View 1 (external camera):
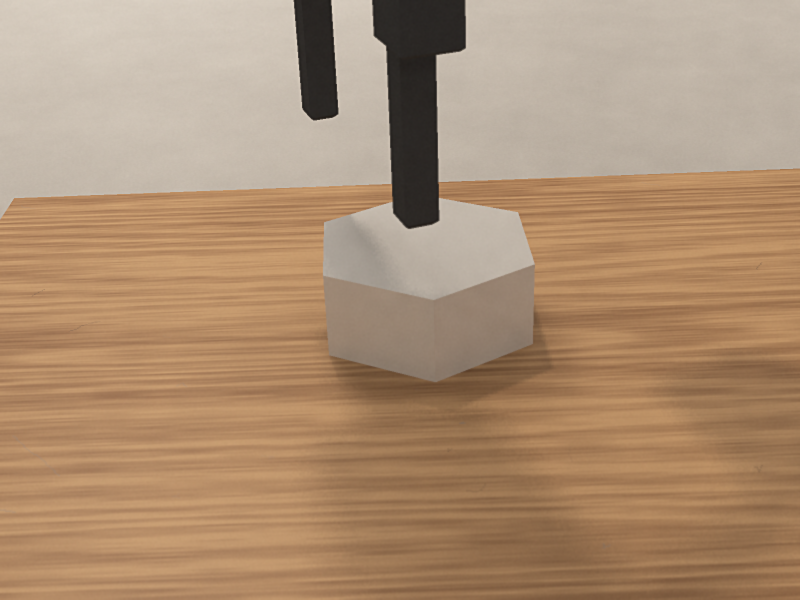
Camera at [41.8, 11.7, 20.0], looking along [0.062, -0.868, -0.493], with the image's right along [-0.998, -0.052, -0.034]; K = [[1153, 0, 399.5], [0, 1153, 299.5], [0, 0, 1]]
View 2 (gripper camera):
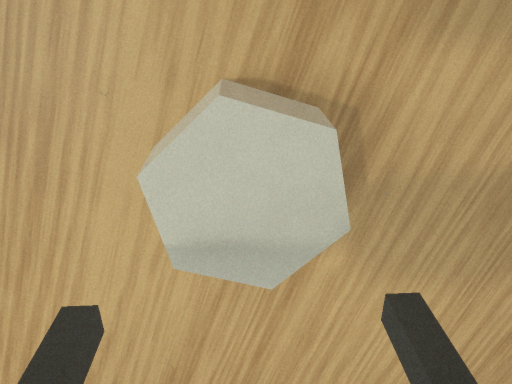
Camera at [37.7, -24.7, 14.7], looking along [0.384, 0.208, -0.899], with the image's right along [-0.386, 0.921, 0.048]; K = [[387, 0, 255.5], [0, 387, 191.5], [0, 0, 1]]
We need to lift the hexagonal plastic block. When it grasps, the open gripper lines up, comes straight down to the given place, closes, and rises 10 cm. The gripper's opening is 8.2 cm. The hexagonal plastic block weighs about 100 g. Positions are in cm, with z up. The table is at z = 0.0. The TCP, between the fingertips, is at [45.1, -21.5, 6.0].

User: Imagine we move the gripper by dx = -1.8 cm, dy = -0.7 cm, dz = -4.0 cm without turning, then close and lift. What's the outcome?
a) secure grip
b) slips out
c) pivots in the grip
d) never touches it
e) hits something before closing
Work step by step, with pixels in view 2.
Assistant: Open fingertips: [130, 194] and [354, 187]
Their height above the table: 2.0 cm
Way in: clear.
The fingers overlap it by 1.0 cm from their tips.
Width at the pads: 6.9 cm
Once gripped, the pads press on it about 10° from head-on.
Weight: about 100 g
Center of mass: [247, 186], 0.1 cm horizontally from the middle of where it's gripped
The pads can hold that.
Answer: a

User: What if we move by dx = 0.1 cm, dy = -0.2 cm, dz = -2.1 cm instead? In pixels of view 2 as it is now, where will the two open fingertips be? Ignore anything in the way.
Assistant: [115, 271] and [354, 262]

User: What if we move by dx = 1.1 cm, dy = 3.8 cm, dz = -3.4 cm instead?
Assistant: [217, 297] and [418, 290]

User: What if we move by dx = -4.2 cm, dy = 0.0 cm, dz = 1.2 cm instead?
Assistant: [131, 216] and [493, 205]
